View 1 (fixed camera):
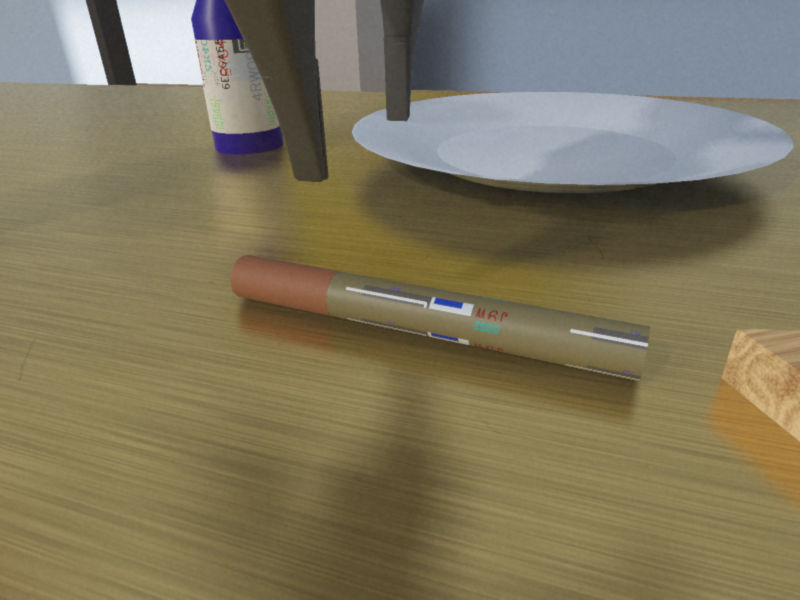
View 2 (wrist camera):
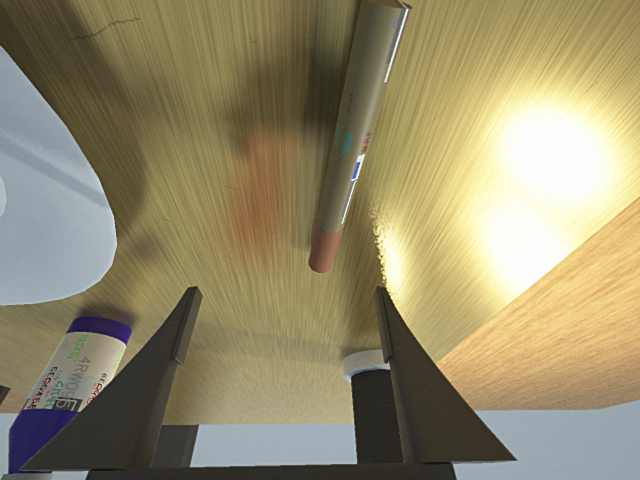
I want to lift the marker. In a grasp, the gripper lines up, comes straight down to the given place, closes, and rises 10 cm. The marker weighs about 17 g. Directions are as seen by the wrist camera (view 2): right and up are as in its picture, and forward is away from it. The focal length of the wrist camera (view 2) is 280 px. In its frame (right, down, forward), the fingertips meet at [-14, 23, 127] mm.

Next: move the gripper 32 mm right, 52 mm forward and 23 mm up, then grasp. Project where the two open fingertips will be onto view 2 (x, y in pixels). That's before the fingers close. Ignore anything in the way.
[285, 240] and [408, 240]

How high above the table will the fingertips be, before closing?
5 mm

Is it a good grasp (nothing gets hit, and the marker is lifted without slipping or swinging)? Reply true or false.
true
